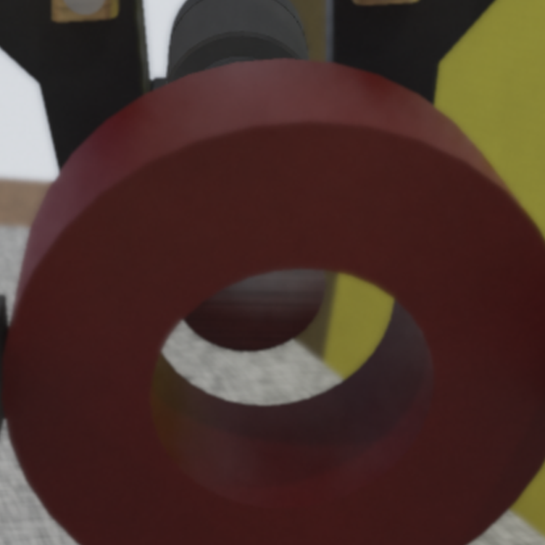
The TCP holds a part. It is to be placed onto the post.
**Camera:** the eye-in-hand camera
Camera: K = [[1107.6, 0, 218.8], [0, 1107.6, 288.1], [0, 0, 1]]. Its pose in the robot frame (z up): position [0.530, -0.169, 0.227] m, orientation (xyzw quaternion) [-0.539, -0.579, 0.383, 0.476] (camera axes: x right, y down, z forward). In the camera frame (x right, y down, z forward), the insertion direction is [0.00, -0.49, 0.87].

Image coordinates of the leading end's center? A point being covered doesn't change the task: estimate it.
(271, 301)
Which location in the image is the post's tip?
(248, 287)
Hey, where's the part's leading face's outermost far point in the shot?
(283, 497)
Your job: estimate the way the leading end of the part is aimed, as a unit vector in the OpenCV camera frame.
[-0.07, -0.47, 0.88]
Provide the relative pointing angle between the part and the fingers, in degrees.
3.9 degrees
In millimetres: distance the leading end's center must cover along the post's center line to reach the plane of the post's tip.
2.9 mm
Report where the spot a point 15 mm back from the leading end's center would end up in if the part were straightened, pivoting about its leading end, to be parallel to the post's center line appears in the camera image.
(278, 377)
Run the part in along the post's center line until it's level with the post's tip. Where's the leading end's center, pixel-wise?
(270, 289)
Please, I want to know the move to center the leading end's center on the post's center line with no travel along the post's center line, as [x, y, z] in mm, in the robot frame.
[0.0, -2.5, -0.1]
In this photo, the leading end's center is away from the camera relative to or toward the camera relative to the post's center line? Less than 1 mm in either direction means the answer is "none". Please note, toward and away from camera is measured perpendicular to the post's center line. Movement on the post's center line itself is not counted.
none
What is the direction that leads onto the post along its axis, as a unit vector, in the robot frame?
[-0.97, 0.00, 0.24]
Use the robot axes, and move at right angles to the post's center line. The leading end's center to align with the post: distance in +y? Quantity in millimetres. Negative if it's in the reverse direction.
-2.5
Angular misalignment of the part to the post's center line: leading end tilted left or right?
Left
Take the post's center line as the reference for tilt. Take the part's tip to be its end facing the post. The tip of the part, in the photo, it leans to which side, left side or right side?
left
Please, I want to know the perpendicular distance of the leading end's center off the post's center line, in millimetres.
2.5 mm
